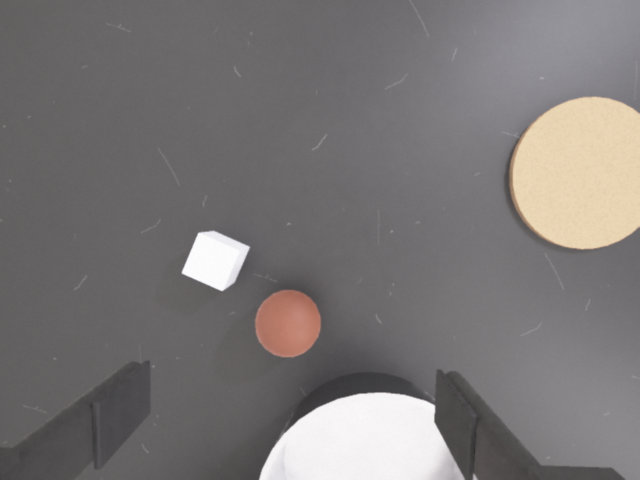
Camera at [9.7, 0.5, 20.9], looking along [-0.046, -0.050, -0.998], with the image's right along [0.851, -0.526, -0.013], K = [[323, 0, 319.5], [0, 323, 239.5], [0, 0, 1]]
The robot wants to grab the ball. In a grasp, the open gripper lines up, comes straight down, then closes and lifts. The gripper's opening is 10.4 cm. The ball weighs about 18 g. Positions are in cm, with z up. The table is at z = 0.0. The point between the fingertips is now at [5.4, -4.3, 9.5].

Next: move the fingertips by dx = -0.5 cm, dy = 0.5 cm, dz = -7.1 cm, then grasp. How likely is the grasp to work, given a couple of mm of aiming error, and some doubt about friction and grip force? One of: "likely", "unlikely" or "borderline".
borderline

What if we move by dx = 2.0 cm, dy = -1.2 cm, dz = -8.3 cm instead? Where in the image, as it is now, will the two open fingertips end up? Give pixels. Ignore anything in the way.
[259, 316] and [426, 321]

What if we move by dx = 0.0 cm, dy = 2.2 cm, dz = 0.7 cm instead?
[104, 343] and [408, 352]

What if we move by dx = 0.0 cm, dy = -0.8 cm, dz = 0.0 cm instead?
[163, 404] and [446, 413]

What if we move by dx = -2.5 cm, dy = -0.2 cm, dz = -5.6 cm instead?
[170, 358] and [361, 364]
